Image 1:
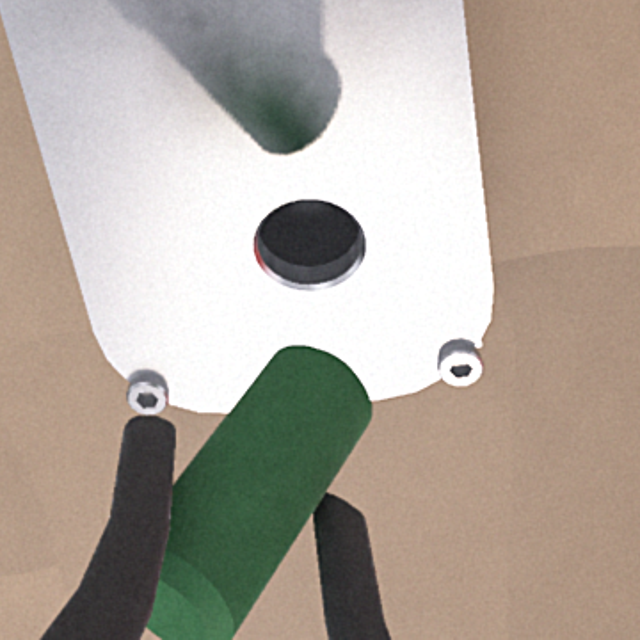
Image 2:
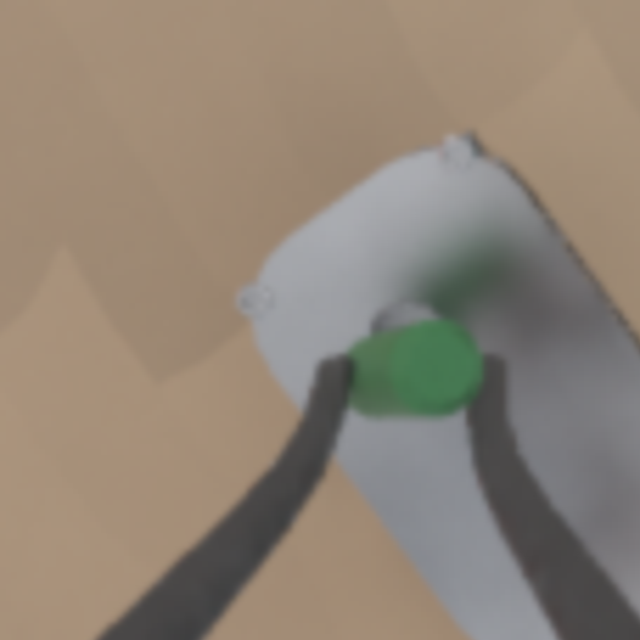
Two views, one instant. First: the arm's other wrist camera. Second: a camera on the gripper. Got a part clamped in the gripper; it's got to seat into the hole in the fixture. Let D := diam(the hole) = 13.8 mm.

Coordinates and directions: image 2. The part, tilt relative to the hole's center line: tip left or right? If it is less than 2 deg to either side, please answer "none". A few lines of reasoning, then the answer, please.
Tip at (376, 377)
30 mm back along its center line: (429, 369)
If it were straight, that would be at (341, 430)
The difference has a component of 84.7 px right
At about 7.3 px/mm, that's 84.7 / 7.3 = 11.6 mm
Its tail end leans asin(11.6 / 30) = 23° that way, so its tip points left
Answer: left

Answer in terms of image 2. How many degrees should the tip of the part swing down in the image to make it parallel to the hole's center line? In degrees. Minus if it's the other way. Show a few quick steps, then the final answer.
Tip at (376, 377)
30 mm back along its center line: (429, 369)
If it were straight, that would be at (341, 430)
The difference has a component of 56.7 px up in the image
At about 7.21 px/mm, that's 56.7 / 7.21 = 7.9 mm
Its tail end leans asin(7.9 / 30) = 15° that way, so its tip points down in the image
Answer: -15

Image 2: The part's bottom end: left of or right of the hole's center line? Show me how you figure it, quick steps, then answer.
Tip at (376, 377), hole at (407, 343)
Gap along the axis ≈ 25.6 mm
Pushed straight in, it lands at (398, 342)
Its miss has a component of 9.4 px left
Scale that way ≈ 5.63 px/mm
Offset = 9.4 / 5.63 = 1.7 mm
Answer: left

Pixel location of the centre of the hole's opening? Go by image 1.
(309, 246)

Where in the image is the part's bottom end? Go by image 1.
(326, 380)

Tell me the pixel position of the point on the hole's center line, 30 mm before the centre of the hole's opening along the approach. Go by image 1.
(315, 399)

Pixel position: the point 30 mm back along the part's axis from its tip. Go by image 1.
(192, 571)

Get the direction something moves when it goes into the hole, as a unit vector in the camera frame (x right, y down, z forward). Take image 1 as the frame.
[0.11, -0.47, 0.87]

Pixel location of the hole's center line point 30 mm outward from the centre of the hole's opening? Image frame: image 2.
(382, 386)

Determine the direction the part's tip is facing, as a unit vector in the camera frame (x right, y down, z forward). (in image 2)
[-0.32, 0.18, 0.93]

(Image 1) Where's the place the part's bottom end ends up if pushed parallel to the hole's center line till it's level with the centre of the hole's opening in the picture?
(319, 252)
